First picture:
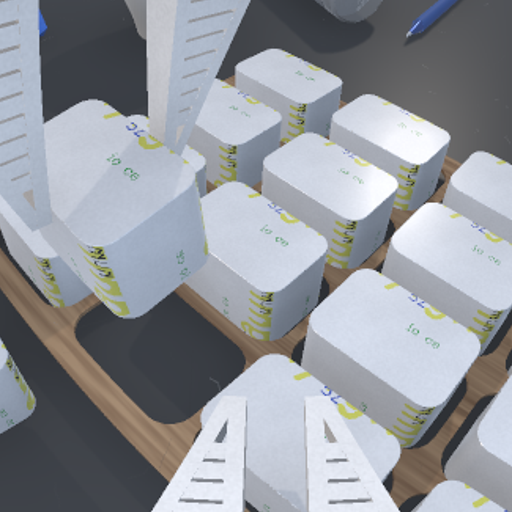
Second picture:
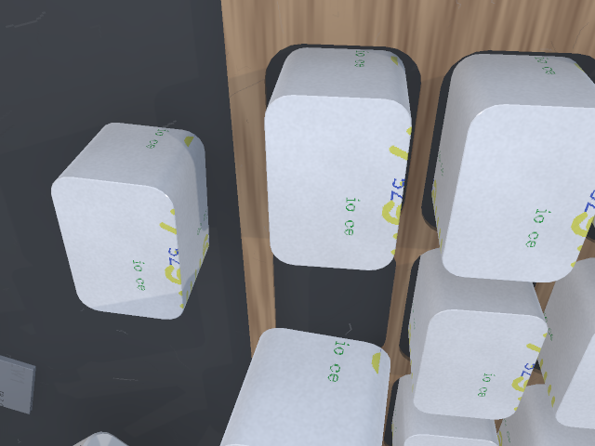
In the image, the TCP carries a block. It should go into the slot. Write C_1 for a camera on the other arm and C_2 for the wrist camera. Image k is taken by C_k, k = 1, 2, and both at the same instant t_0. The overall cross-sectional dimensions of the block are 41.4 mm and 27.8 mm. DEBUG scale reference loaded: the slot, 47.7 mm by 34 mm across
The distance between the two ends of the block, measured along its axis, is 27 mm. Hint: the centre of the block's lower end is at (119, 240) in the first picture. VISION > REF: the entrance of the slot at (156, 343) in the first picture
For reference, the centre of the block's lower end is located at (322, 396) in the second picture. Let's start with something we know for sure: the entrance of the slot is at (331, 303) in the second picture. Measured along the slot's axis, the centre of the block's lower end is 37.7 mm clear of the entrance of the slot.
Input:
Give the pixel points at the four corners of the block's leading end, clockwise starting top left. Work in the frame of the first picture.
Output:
(33, 226), (115, 170), (218, 253), (127, 327)
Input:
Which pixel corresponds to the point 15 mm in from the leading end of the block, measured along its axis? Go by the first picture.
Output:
(105, 199)
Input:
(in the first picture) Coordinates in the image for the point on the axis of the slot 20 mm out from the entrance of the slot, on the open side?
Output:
(149, 303)
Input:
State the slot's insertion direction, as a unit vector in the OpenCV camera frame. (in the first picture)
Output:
[-0.06, 0.79, 0.61]
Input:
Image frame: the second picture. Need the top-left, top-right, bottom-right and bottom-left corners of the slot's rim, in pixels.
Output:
(271, 235), (399, 244), (383, 361), (276, 352)
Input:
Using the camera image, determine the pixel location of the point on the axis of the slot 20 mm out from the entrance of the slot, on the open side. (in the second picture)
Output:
(327, 358)
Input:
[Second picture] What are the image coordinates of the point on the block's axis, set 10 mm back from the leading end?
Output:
(313, 436)
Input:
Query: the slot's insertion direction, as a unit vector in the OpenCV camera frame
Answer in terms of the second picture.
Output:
[0.11, -0.59, 0.80]
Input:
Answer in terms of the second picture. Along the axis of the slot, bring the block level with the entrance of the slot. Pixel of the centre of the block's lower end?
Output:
(332, 282)
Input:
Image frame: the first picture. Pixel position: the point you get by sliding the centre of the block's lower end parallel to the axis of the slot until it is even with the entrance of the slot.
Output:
(138, 326)
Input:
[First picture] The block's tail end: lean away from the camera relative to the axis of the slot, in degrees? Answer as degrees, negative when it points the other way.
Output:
-3.3
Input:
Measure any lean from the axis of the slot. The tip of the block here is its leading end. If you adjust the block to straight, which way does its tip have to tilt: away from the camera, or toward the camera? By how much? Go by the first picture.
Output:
Toward the camera, 3.3 degrees
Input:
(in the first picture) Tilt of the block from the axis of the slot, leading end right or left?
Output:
Right
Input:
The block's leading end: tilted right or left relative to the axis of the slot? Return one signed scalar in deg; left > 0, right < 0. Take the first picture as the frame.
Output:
-5.4
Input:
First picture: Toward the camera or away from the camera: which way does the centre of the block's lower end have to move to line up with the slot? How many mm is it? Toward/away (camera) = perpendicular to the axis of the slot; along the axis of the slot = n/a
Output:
7 mm toward
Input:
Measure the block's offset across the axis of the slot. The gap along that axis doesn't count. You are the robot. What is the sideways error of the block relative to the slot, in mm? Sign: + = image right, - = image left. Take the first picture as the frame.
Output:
-4 mm
